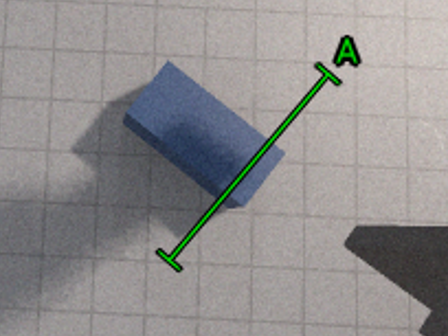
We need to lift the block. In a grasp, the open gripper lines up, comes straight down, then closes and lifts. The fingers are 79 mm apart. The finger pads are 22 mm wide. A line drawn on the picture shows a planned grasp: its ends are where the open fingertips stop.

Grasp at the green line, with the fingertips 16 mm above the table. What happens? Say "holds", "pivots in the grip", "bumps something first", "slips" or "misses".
holds
